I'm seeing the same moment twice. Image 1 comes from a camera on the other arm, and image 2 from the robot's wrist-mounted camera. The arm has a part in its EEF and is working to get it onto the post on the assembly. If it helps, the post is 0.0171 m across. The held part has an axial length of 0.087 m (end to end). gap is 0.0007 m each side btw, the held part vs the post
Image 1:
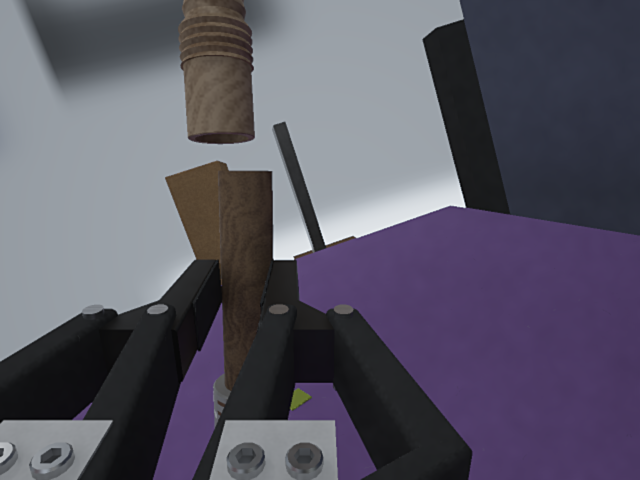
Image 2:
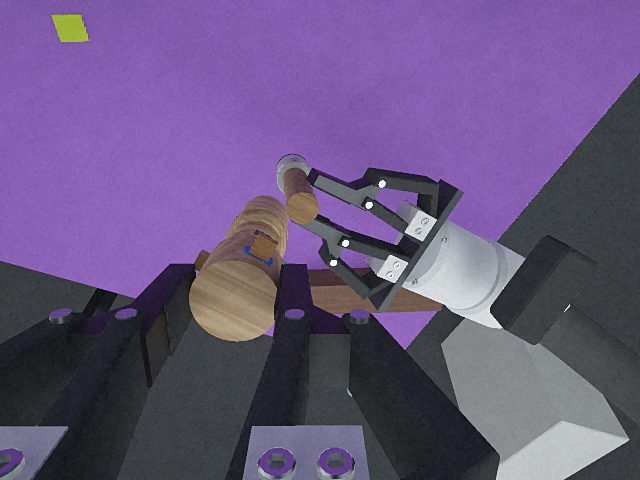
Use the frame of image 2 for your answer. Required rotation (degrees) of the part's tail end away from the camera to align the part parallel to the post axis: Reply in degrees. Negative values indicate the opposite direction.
1
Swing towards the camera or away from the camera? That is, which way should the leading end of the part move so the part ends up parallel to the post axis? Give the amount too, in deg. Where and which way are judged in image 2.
1° towards
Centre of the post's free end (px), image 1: (245, 170)
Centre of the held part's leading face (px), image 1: (221, 138)
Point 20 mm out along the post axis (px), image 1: (243, 105)
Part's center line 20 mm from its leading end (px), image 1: (218, 81)
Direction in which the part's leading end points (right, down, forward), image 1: [0.05, 1.00, 0.05]
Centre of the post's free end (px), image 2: (302, 208)
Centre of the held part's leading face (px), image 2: (265, 218)
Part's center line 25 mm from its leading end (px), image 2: (259, 234)
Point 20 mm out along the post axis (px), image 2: (305, 219)
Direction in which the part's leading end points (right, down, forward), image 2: [-0.01, -0.33, 0.94]
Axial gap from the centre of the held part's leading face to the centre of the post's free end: 11 mm
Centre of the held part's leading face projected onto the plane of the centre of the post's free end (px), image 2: (265, 211)
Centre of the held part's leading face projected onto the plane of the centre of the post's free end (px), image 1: (222, 171)
